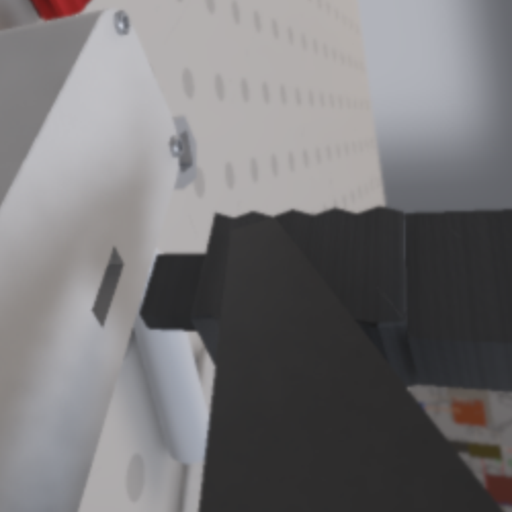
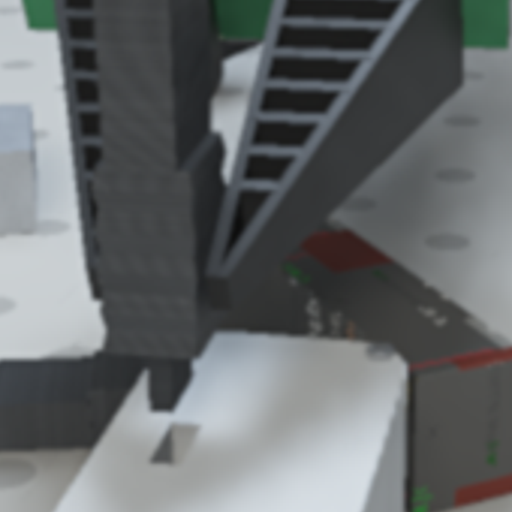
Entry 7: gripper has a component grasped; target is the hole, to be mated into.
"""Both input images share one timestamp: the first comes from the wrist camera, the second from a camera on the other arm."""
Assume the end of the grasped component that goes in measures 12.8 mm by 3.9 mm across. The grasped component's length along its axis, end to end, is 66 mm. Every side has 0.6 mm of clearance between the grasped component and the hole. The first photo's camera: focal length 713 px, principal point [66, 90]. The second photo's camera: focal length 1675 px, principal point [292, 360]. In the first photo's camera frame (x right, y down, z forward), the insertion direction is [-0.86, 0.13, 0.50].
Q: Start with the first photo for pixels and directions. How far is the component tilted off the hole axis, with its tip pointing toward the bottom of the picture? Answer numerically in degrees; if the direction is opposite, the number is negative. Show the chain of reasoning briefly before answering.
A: Tip at [151, 290]
50 mm back along its center line: [489, 296]
If it were straight, that would be at [488, 294]
The difference has a component of 1.3 px toward the bottom of the picture
At about 7.72 px/mm, that's 1.3 / 7.72 = 0.2 mm
Its back end leans asin(0.2 / 50) = 0° that way
Answer: 0
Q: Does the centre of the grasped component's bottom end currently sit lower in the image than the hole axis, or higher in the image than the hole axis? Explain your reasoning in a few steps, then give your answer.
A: Tip at [151, 290], hole at [108, 286]
Gap along the axis ≈ 8.2 mm
Pushed straight in, it lands at [108, 289]
Its miss has a component of 3.8 px toward the bottom of the picture
Scale that way ≈ 5.87 px/mm
Offset = 3.8 / 5.87 = 0.6 mm
Answer: lower
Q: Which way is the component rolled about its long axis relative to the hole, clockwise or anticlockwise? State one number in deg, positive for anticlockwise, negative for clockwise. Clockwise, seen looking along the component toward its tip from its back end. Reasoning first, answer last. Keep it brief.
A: Across its tip, its midline runs from [142, 320] to [159, 262]
Matched to the hole, that would run from [142, 320] to [159, 262]
So it's rolled about 0°
Answer: 0
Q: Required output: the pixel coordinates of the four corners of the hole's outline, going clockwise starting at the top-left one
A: [114, 245], [124, 263], [102, 329], [91, 310]
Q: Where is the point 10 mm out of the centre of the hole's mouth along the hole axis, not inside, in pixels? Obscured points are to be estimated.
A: [160, 286]
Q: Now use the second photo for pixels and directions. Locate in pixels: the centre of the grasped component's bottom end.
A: [171, 395]
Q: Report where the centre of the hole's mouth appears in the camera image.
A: [175, 443]
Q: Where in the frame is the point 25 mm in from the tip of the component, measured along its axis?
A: [164, 247]
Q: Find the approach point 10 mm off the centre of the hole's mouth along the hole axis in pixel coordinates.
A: [173, 386]
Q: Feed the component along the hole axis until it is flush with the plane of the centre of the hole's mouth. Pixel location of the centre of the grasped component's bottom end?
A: [173, 441]
